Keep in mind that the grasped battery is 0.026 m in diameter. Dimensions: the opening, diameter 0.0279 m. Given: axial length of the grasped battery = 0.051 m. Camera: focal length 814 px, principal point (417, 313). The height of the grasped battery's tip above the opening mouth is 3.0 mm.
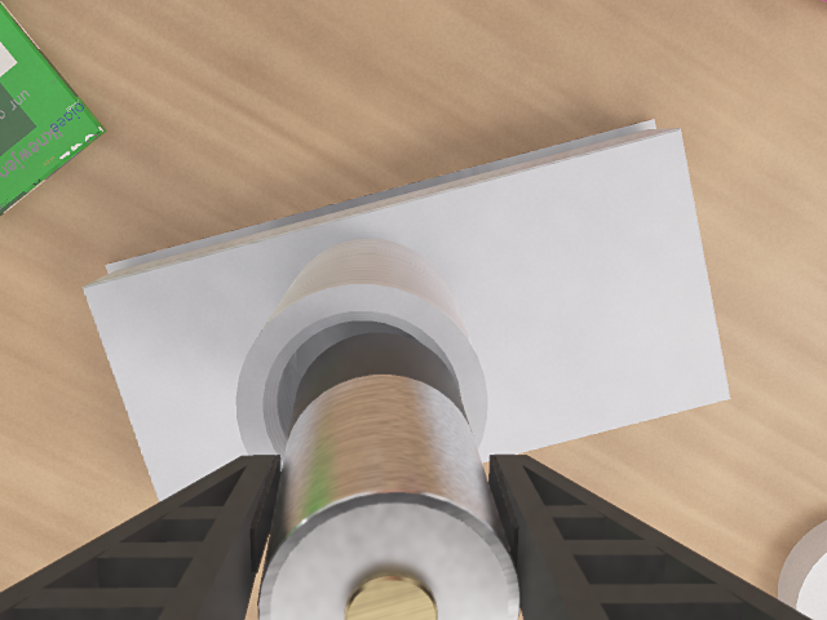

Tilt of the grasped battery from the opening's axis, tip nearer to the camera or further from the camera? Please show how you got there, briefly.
Tip at (377, 410)
50 mm back along its center line: (390, 610)
If it were straight, that would be at (371, 579)
The difference has a component of 31.2 px further from the camera
At about 9.29 px/mm, that's 31.2 / 9.29 = 3.4 mm
Its tail end leans asin(3.4 / 50) = 4° that way, so its tip points nearer to the camera
Answer: Nearer

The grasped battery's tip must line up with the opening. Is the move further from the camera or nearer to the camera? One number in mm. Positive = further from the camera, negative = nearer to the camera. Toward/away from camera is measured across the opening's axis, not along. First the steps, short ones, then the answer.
Tip at (377, 410), opening at (362, 407)
Gap along the axis ≈ 3.0 mm
Pushed straight in, it lands at (378, 404)
Its miss has a component of 4.3 px nearer to the camera
Scale that way ≈ 5.94 px/mm
Offset = 4.3 / 5.94 = 0.7 mm
Answer: 0.7

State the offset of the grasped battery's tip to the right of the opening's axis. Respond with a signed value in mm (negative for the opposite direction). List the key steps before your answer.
Tip at (377, 410), opening at (362, 407)
Gap along the axis ≈ 3.0 mm
Pushed straight in, it lands at (378, 404)
Its miss has a component of 15.1 px to the right
Scale that way ≈ 6.24 px/mm
Offset = 15.1 / 6.24 = 2.4 mm
Answer: 2.4

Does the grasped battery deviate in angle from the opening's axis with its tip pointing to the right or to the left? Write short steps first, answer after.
Tip at (377, 410)
50 mm back along its center line: (390, 610)
If it were straight, that would be at (371, 579)
The difference has a component of 21.2 px to the right
At about 10.26 px/mm, that's 21.2 / 10.26 = 2.1 mm
Its tail end leans asin(2.1 / 50) = 2° that way, so its tip points to the left
Answer: Left

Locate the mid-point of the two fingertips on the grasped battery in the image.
(385, 473)

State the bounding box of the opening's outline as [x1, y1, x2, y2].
[276, 324, 448, 487]

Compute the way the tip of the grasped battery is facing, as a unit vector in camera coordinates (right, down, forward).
[-0.07, -0.28, 0.96]

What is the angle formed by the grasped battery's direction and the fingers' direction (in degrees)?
5

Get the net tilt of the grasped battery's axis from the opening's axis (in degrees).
5
